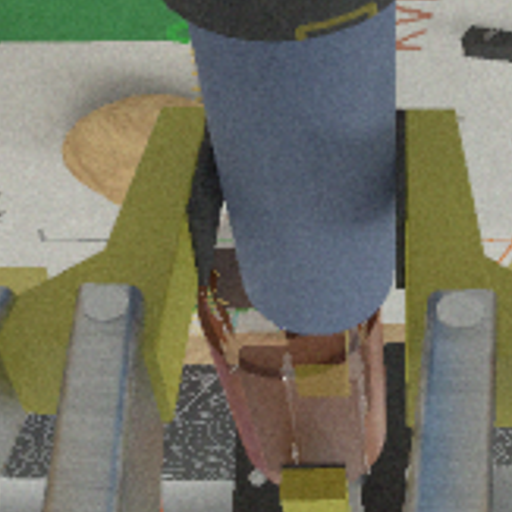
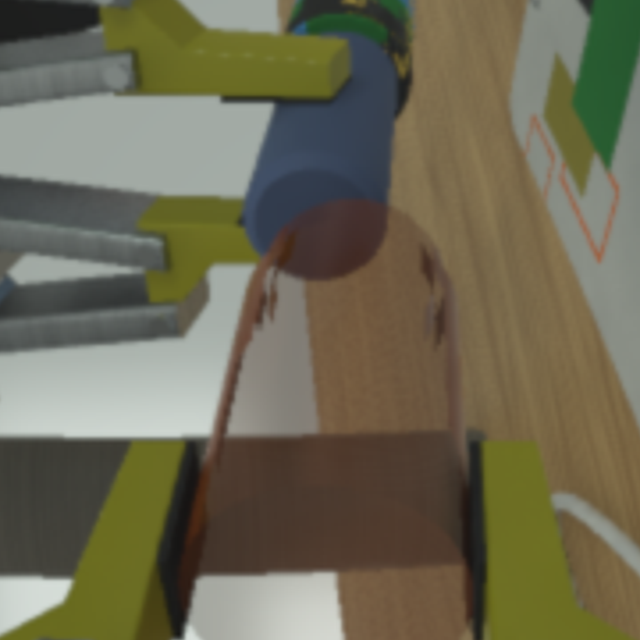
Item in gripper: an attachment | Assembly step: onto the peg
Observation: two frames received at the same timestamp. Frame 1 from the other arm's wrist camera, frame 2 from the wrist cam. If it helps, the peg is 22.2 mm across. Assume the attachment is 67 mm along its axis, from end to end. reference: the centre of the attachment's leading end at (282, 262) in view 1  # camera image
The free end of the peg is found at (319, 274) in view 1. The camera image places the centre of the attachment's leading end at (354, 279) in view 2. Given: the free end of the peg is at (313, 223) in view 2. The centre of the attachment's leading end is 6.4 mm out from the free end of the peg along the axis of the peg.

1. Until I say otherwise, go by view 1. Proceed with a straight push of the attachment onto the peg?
No. Move the attachment 5 mm to the right and 7 mm toward the viewer. Then slide it straight on.

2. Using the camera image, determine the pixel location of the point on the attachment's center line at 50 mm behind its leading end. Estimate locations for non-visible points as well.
(307, 393)

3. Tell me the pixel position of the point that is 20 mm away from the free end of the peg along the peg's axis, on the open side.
(326, 337)

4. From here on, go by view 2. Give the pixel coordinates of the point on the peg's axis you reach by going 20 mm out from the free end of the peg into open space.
(301, 290)

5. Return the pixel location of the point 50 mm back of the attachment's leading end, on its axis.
(334, 496)

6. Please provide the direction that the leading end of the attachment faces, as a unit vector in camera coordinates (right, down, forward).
[-0.01, -0.59, 0.81]

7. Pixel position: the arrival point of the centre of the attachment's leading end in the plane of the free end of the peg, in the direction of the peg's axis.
(356, 259)

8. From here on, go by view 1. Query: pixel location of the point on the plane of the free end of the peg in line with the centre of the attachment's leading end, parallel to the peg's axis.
(278, 240)
